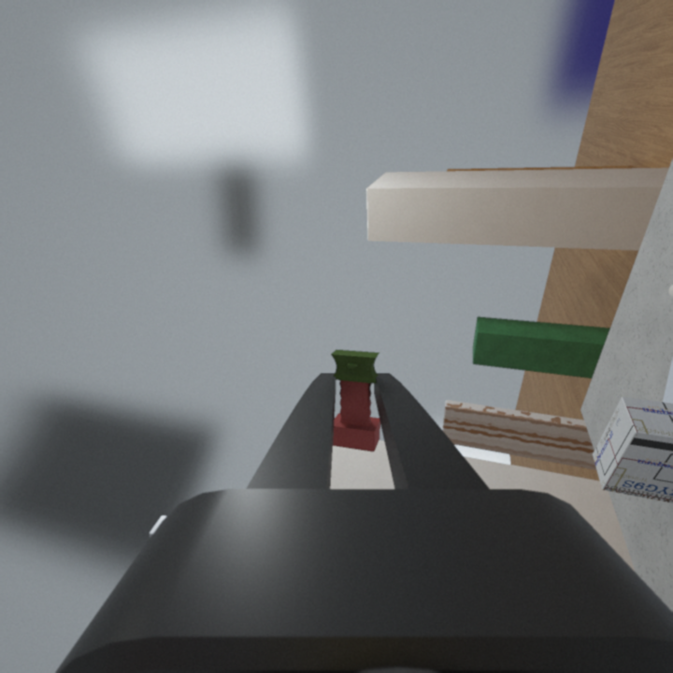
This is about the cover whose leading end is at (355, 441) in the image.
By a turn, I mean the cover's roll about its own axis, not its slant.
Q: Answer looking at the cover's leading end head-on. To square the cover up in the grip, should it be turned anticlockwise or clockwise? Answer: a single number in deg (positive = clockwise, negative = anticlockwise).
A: 17

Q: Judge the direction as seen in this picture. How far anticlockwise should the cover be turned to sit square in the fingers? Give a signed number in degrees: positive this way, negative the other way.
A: 17

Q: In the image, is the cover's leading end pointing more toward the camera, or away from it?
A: Away

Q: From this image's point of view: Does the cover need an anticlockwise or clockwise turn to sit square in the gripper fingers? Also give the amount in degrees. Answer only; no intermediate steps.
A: 17 deg anticlockwise

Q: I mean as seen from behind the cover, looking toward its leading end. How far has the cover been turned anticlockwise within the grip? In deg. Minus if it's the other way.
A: -17
